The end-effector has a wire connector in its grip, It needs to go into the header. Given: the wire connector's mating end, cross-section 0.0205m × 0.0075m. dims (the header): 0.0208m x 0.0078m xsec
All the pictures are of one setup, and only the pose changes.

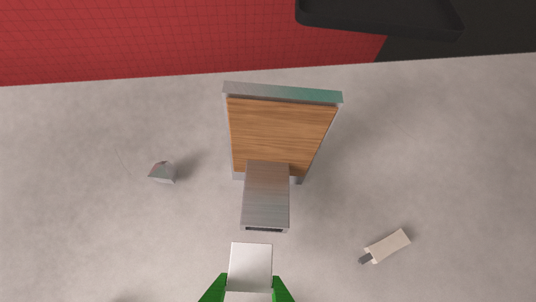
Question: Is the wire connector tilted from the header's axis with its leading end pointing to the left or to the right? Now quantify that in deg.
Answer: 0 degrees
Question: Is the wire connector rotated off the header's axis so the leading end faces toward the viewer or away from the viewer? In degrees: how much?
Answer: 0 degrees

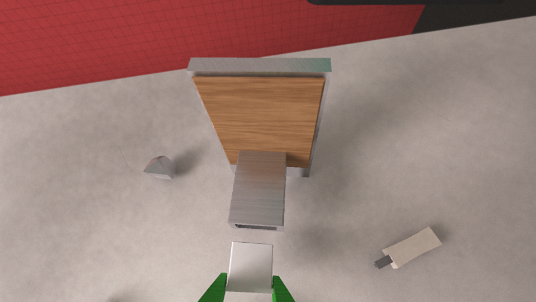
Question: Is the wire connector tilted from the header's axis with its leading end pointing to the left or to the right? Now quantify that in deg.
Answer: Left, 2 degrees
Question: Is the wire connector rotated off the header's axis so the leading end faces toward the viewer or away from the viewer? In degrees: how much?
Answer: 0 degrees
